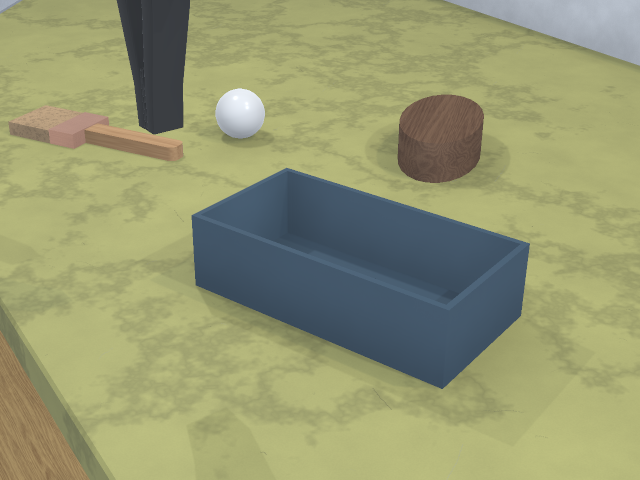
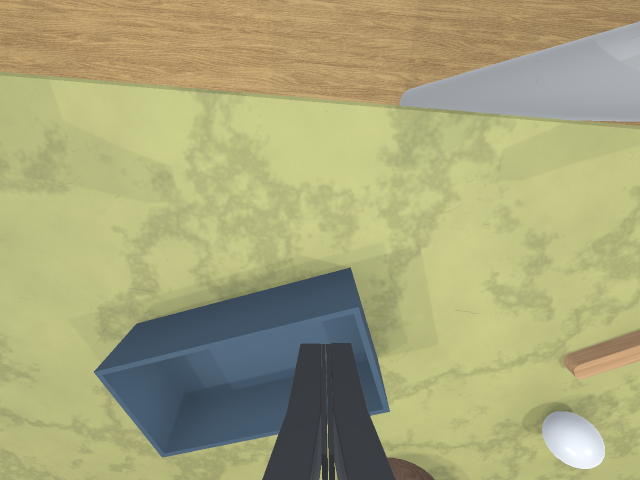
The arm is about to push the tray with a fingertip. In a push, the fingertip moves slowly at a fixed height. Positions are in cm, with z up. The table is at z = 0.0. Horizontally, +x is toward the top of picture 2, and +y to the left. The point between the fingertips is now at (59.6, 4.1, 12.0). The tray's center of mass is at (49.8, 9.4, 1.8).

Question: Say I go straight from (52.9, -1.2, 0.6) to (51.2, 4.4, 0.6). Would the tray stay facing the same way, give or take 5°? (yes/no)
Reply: yes
